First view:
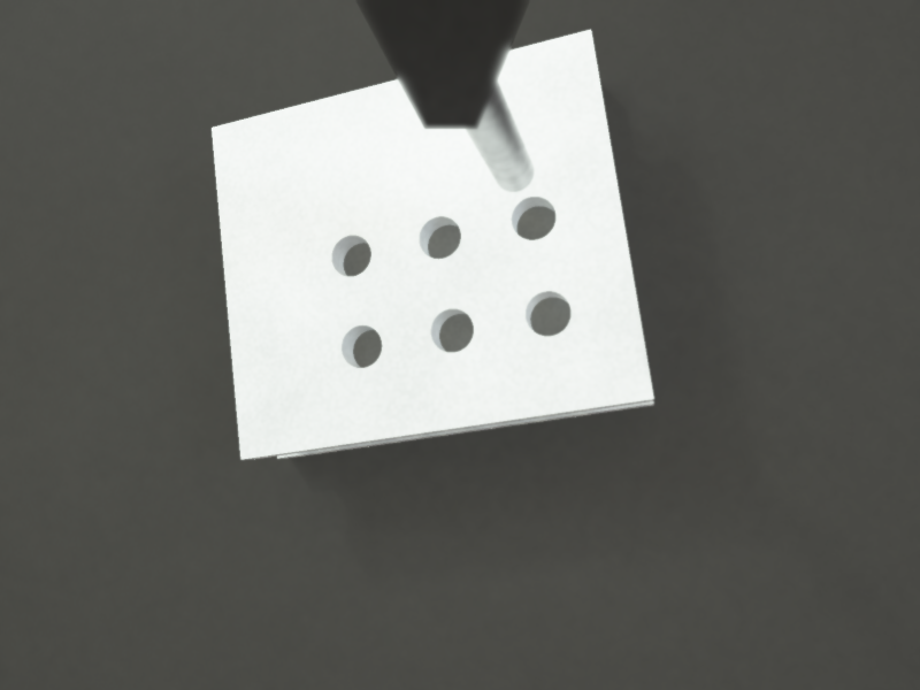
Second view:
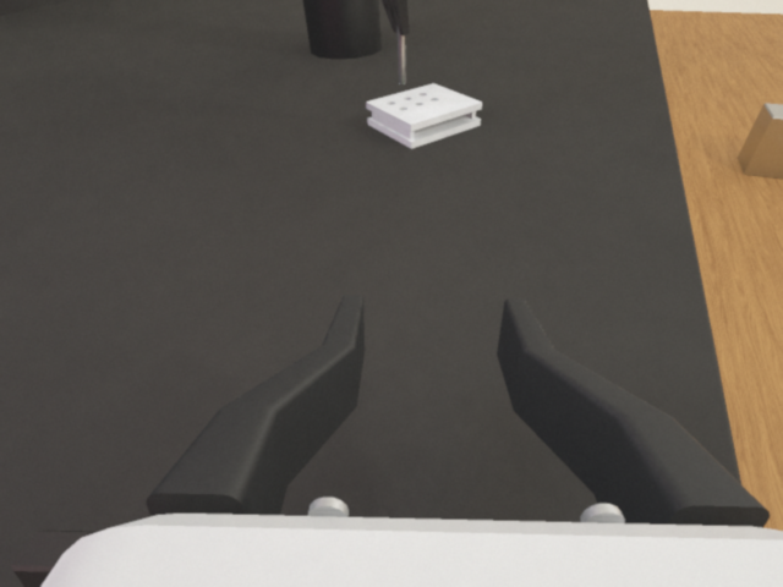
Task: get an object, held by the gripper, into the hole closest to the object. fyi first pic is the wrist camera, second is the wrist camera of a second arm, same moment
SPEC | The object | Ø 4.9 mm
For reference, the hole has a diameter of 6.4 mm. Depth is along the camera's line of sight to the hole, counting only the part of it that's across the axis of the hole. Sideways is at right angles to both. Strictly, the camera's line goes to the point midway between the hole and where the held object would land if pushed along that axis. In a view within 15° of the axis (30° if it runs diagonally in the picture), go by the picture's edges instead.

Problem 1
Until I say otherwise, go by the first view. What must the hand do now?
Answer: It's lined up and straight, so guide it straight in.
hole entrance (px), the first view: (533, 218)
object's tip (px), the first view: (514, 173)
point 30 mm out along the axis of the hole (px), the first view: (490, 135)
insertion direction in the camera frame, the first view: [0.24, 0.11, 0.96]
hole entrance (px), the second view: (403, 108)
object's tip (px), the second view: (402, 83)
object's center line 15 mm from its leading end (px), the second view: (401, 58)
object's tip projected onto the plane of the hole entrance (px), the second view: (403, 109)
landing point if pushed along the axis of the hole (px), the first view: (535, 213)
